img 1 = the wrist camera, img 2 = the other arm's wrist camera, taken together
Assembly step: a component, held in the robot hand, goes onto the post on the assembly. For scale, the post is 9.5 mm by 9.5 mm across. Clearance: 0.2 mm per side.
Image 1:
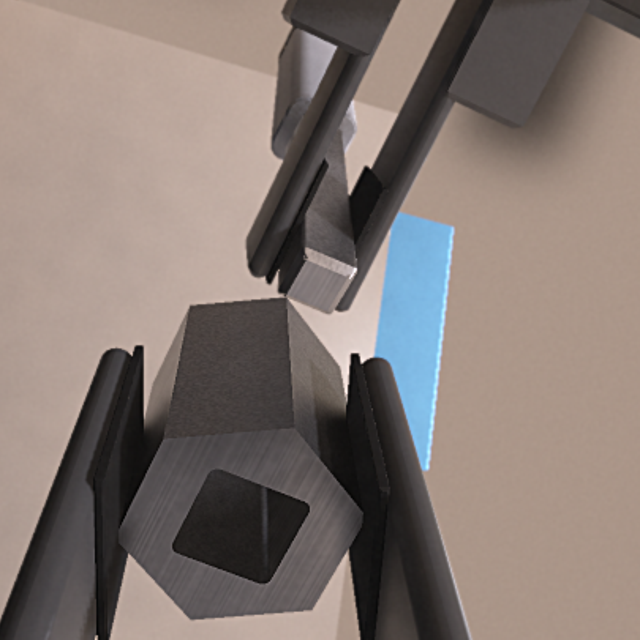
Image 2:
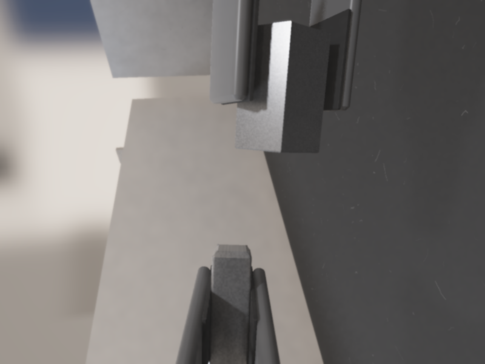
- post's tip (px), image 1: (317, 286)
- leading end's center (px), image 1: (246, 373)
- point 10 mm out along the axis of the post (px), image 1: (318, 325)
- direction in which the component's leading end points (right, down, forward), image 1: [-0.01, -0.28, 0.96]
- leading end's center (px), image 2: (274, 149)
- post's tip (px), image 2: (232, 247)
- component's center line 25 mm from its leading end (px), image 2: (281, 44)
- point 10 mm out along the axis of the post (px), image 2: (233, 208)
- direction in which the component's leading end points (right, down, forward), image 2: [-0.06, 0.98, 0.17]
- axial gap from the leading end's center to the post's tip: 25.1 mm
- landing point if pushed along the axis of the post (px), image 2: (270, 248)
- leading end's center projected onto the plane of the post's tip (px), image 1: (257, 264)
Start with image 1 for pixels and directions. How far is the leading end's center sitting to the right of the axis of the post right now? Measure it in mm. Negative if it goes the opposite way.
-9.1
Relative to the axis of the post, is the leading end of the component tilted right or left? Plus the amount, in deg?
left, 2°
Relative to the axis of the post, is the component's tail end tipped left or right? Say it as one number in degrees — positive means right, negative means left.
+2
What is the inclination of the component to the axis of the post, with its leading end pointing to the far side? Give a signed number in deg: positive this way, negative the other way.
+9
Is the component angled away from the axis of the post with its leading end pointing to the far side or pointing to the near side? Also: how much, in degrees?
far side, 9°
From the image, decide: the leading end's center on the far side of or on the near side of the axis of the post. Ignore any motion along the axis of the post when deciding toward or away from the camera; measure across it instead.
near side
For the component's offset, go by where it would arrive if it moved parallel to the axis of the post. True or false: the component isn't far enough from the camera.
True
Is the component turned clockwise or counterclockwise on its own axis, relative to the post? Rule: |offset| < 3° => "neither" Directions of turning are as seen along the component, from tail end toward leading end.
neither
